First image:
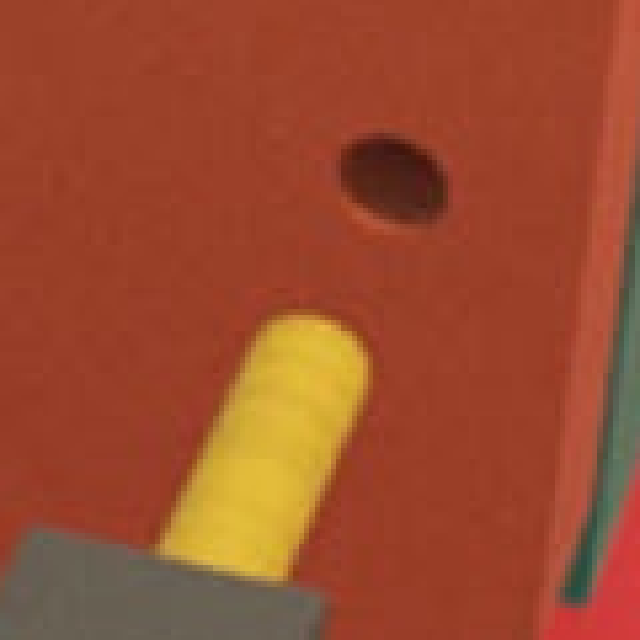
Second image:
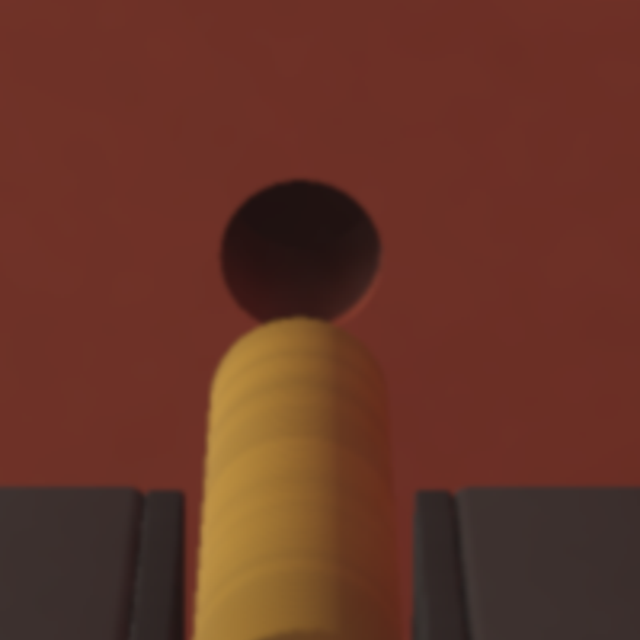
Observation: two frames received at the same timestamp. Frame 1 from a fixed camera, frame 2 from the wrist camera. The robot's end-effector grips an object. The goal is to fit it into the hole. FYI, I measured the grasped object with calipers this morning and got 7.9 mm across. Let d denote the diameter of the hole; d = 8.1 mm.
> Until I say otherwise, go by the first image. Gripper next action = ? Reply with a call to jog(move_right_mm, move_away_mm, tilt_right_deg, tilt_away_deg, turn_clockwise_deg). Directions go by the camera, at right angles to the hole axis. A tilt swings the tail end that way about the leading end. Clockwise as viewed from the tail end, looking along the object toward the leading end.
jog(0.0, 0.0, 0, 0, 0)
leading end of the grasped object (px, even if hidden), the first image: [312, 361]
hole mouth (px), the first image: [391, 185]
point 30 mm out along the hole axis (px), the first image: [273, 446]
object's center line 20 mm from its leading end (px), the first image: [227, 549]
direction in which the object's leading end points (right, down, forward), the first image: [0.34, -0.54, 0.77]
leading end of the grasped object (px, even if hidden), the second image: [300, 398]
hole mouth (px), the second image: [301, 257]
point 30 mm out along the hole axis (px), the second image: [300, 475]
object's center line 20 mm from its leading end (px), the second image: [299, 572]
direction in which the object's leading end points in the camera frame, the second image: [-0.09, -0.34, 0.94]
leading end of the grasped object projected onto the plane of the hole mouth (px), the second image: [300, 256]
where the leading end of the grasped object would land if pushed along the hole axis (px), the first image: [391, 185]
